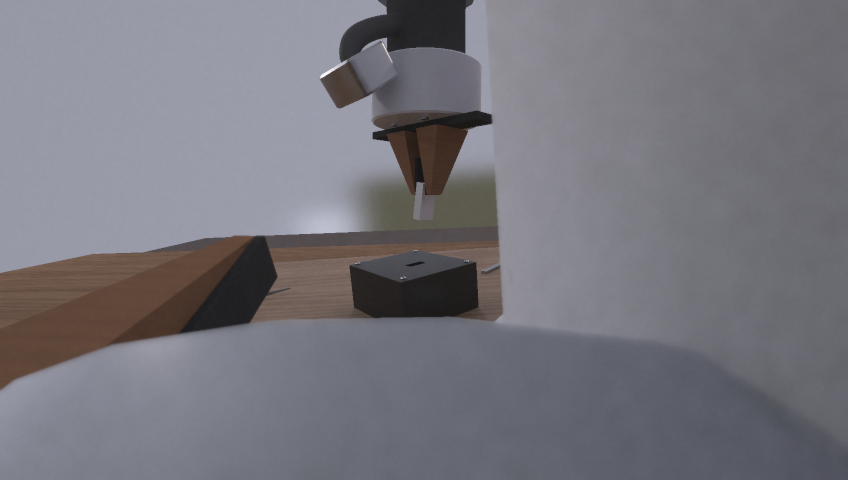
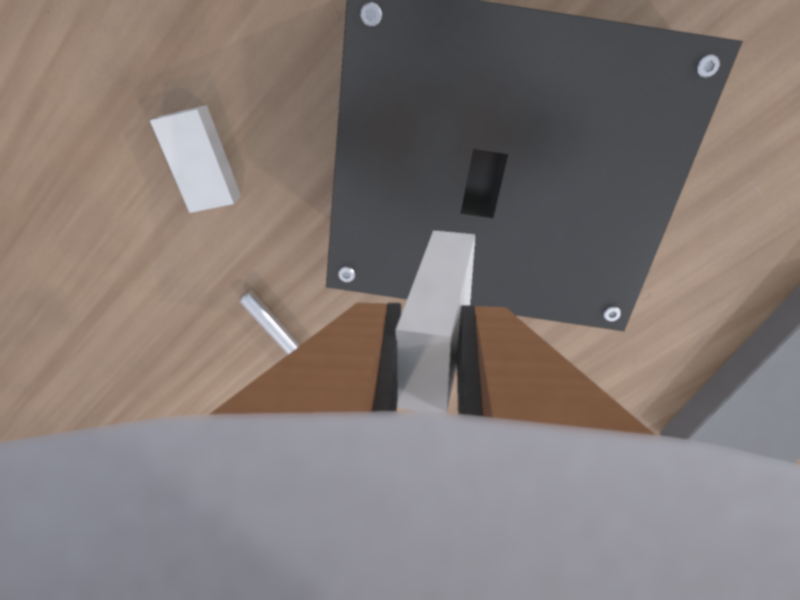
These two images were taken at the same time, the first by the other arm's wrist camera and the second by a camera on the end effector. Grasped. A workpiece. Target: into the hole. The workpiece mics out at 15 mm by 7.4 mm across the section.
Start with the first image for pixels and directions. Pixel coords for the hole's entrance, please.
(415, 264)

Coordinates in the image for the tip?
(422, 219)

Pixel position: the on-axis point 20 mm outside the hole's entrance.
(413, 240)

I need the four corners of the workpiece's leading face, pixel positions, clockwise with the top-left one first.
(412, 218), (426, 217), (432, 219), (419, 220)

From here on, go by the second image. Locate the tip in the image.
(452, 269)

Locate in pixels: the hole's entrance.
(483, 184)

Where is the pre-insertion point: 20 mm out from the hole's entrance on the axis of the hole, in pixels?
(490, 214)

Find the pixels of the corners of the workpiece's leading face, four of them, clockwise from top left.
(433, 230), (475, 234), (469, 304), (431, 300)

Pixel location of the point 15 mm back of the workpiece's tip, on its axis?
(438, 317)

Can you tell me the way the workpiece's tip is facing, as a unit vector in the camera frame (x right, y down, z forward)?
[0.22, -0.56, 0.80]

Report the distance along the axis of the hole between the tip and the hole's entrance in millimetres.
37.0 mm

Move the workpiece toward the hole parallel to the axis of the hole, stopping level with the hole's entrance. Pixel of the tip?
(448, 202)

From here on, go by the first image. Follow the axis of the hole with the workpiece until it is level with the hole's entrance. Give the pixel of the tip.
(426, 263)

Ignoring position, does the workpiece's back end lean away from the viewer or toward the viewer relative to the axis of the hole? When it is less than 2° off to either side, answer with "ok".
Toward

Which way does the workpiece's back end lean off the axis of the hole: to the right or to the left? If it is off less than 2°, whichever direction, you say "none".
Right

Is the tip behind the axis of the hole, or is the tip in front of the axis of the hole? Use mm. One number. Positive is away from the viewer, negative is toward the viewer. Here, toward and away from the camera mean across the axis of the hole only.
-2.9

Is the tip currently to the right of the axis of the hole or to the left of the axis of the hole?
Right

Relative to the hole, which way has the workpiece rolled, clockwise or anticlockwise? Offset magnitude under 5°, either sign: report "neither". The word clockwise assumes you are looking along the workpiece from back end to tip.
Anticlockwise
